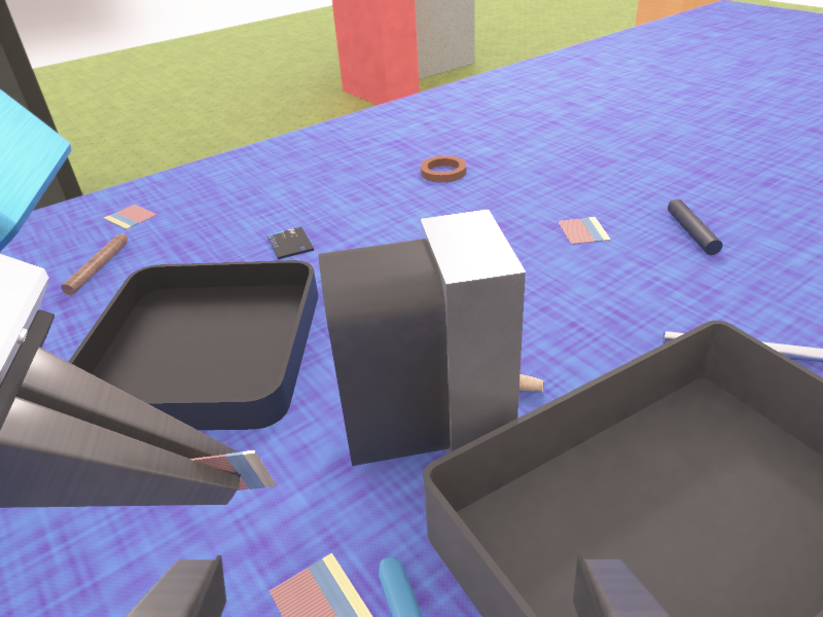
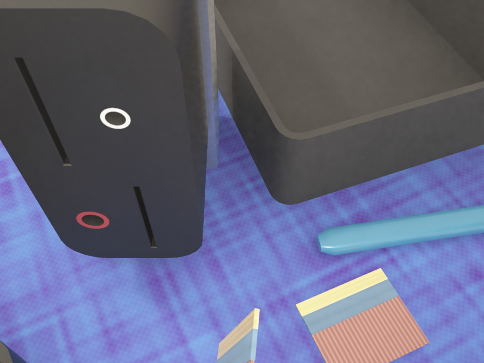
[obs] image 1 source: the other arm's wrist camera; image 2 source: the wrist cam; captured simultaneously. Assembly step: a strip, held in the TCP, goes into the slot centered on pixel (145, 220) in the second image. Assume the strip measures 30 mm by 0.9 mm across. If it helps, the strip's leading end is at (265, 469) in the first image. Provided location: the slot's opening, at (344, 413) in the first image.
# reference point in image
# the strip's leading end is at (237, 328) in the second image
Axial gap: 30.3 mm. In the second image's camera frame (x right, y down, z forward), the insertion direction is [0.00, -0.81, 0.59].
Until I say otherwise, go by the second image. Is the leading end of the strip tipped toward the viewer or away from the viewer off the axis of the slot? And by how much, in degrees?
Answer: Toward, 3 degrees
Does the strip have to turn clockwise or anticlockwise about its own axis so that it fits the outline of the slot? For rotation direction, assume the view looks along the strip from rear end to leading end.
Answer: Anticlockwise
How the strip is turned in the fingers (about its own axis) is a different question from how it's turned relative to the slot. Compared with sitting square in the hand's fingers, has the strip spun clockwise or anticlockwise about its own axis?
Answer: Clockwise
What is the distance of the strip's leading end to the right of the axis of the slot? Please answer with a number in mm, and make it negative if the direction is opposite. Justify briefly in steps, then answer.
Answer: Leading end at (237, 328), slot at (145, 220)
Gap along the axis ≈ 30.3 mm
Pushed straight in, it lands at (237, 213)
Its miss has a component of 91.0 px to the right
Scale that way ≈ 3.81 px/mm
Offset = 91.0 / 3.81 = 23.9 mm
So: 23.9
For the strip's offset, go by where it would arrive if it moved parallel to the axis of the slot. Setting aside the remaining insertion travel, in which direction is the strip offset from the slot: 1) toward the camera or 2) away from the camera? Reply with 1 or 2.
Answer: 1
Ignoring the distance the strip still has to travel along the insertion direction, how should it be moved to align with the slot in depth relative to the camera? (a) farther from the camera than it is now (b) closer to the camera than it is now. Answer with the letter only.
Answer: a
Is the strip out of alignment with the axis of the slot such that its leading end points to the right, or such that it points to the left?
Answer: Right
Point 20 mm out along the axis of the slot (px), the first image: (294, 422)
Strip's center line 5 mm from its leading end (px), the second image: (234, 350)
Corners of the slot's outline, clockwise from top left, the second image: (133, 187), (138, 187), (156, 247), (151, 247)
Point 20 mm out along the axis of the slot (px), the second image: (136, 290)
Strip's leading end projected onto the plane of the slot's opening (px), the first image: (349, 454)
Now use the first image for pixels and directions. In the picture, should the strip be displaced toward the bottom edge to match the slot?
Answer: No
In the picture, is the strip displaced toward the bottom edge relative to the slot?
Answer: Yes
